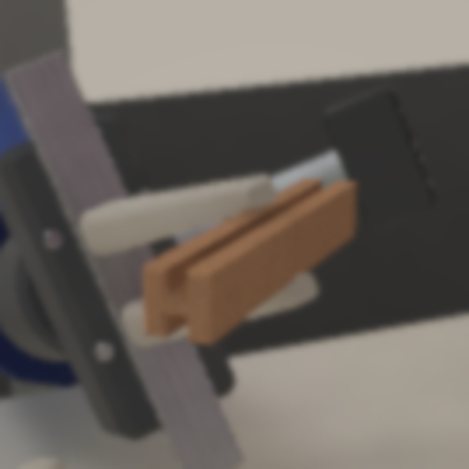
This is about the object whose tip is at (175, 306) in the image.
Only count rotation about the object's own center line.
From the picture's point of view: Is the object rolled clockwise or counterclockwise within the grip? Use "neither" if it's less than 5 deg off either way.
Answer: clockwise

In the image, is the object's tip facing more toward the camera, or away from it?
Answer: toward

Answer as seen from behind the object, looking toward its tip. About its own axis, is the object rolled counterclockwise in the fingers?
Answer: yes
